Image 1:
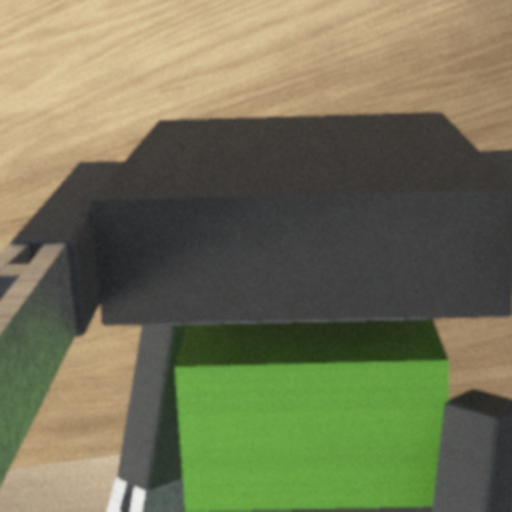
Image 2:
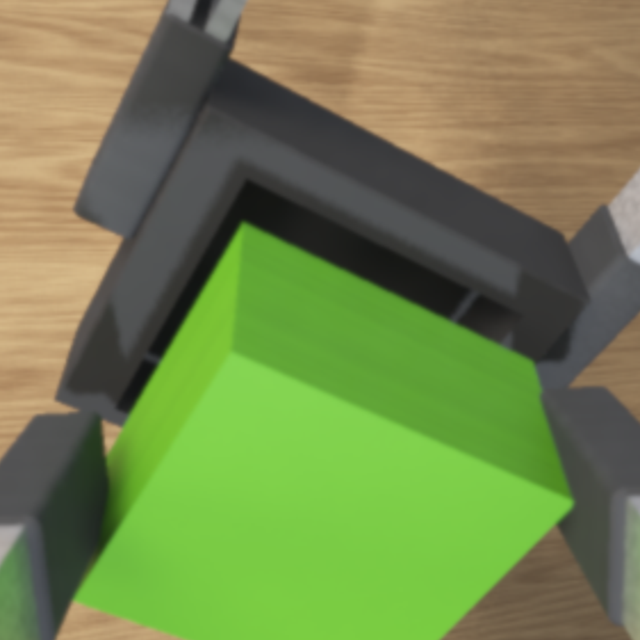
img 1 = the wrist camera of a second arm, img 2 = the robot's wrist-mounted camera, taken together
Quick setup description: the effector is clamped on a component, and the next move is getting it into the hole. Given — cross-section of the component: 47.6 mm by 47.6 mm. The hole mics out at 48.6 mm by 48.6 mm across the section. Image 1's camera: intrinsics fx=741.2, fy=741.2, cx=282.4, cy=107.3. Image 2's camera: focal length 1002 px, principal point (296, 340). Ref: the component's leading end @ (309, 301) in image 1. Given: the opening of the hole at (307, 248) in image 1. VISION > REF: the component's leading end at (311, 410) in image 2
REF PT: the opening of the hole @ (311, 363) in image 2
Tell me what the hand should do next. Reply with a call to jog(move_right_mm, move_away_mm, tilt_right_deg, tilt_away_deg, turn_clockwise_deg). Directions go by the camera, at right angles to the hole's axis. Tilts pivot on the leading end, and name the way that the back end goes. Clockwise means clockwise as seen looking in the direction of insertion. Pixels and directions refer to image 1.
jog(0.0, -0.1, 0, 0, 0)
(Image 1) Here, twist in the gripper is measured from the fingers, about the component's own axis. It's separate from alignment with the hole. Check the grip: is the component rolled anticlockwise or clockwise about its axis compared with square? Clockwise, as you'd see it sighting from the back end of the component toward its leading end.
Clockwise
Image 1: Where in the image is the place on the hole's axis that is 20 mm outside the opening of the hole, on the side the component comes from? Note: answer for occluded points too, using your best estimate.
(310, 339)
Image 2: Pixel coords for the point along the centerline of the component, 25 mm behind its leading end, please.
(313, 532)
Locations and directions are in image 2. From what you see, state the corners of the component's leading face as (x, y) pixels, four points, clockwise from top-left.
(243, 222), (532, 361), (365, 556), (106, 455)
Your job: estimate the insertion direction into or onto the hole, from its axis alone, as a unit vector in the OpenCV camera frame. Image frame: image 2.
[0.01, -0.58, 0.81]
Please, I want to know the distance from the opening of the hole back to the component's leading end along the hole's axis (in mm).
11.5 mm
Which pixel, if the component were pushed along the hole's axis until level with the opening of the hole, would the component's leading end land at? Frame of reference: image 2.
(311, 364)
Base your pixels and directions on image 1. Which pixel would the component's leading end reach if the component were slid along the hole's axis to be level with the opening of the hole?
(307, 248)
